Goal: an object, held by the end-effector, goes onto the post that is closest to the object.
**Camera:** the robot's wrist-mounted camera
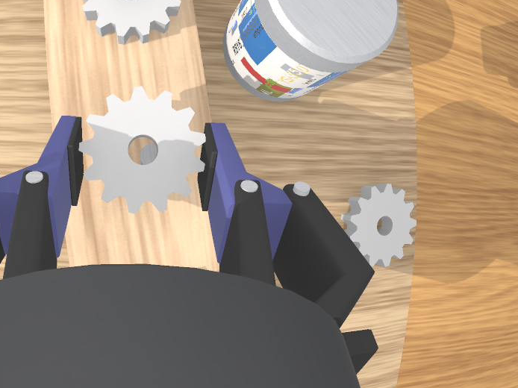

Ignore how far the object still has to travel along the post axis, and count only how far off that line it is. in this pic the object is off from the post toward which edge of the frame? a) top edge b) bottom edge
a
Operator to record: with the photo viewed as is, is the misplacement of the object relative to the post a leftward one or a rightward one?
Leftward
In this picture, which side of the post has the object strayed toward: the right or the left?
It has strayed toward the left.
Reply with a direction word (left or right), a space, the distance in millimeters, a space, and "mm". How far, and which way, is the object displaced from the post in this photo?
left 3.6 mm
